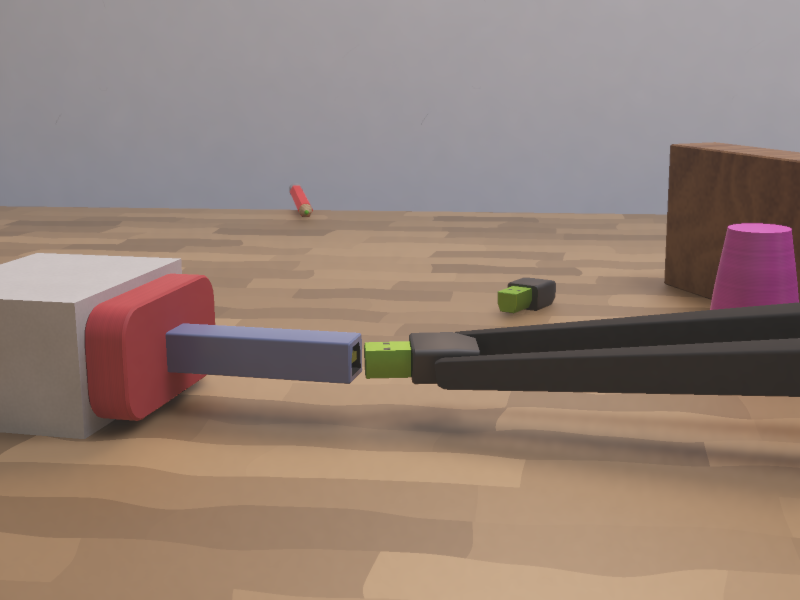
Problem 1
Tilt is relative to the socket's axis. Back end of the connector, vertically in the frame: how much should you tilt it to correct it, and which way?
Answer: 5°, down
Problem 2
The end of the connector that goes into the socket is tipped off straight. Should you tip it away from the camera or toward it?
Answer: away
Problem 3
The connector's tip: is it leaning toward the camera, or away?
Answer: toward
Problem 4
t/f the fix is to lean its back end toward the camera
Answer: true
